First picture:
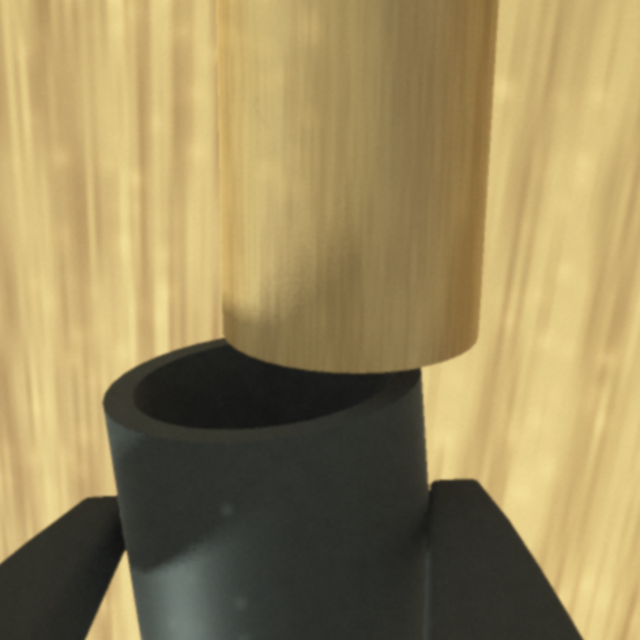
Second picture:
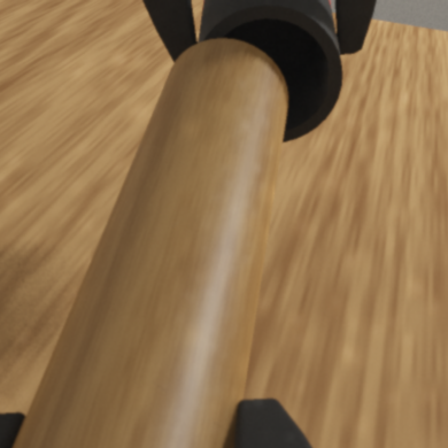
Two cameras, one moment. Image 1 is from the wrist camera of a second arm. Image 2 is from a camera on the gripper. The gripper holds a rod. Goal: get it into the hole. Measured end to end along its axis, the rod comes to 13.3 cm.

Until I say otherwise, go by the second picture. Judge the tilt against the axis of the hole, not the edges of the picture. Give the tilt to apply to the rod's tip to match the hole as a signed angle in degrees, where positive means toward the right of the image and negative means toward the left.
-6°

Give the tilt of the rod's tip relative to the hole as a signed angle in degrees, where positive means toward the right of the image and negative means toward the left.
+6°

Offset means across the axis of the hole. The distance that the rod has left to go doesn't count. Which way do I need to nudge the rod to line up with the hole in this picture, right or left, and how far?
Right, 10 mm

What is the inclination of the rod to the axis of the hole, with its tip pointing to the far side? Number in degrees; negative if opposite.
0

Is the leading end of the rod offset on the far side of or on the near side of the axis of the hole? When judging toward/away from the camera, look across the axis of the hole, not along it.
Far side

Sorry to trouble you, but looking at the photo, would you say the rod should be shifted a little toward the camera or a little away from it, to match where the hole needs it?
toward
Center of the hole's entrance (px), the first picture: [266, 378]
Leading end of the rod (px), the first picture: [352, 328]
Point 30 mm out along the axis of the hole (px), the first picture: [238, 123]
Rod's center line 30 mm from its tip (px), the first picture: [357, 69]
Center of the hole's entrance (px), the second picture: [268, 78]
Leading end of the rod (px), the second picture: [227, 96]
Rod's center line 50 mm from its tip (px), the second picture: [196, 207]
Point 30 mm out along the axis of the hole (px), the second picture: [270, 135]
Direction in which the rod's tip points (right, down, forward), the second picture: [0.04, -0.60, 0.80]
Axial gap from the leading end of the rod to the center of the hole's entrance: 5 mm
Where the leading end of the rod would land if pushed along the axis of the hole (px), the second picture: [227, 87]
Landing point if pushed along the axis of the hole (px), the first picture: [355, 369]
